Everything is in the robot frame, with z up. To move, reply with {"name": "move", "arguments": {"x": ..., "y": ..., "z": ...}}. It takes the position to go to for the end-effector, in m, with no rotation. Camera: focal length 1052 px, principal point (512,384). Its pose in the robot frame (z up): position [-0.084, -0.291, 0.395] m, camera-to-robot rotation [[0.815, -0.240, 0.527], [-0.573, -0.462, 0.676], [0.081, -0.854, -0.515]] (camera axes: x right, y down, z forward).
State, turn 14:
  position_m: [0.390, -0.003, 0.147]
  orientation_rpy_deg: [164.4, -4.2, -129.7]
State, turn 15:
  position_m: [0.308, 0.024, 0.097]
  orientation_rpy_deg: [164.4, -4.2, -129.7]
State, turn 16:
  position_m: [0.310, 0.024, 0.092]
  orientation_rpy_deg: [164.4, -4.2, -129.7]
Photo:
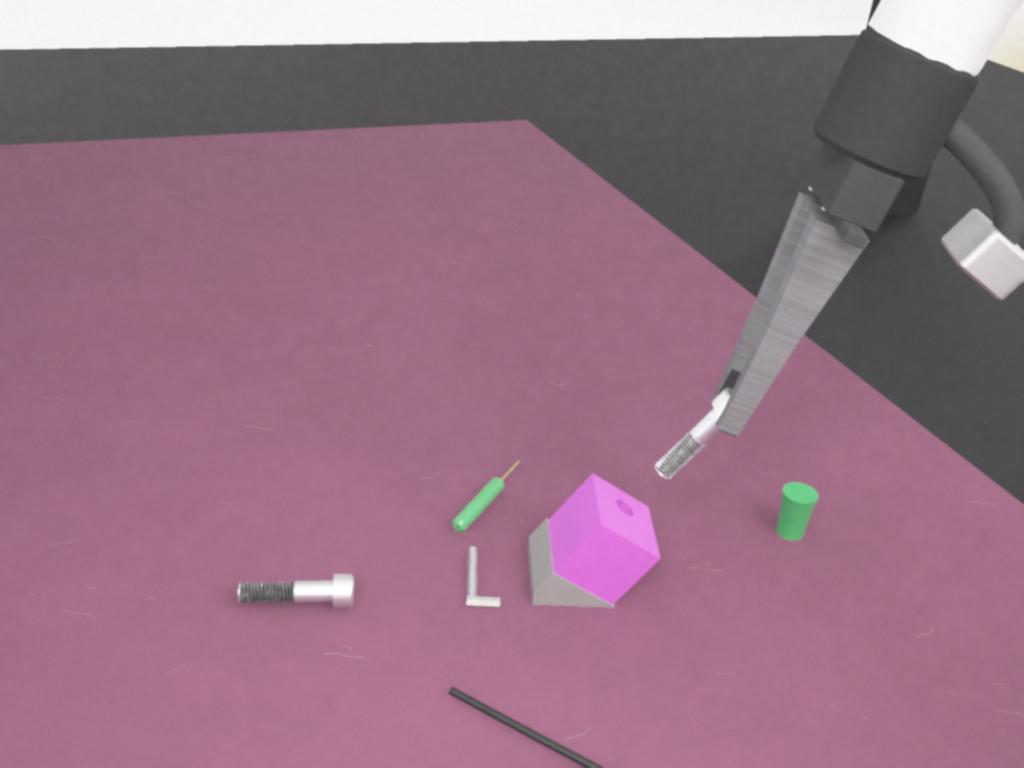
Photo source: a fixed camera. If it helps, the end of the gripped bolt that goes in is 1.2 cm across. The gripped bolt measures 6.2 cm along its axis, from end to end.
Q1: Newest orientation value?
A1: [164.4, -4.2, -129.7]
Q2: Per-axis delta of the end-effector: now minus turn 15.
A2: [0.002, 0.000, -0.005]
